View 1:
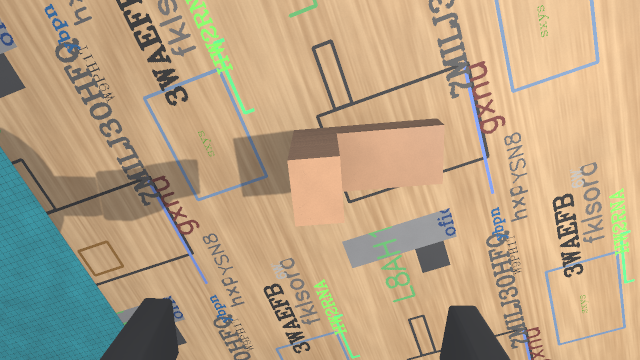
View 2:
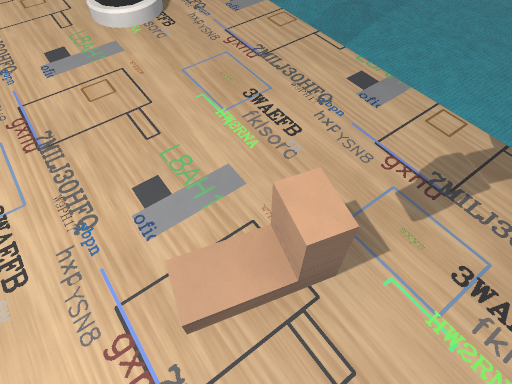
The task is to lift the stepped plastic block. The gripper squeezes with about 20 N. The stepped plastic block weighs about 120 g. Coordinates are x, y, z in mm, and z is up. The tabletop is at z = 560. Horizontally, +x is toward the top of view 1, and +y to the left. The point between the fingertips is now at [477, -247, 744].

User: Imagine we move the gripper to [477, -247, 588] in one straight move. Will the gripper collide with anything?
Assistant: No
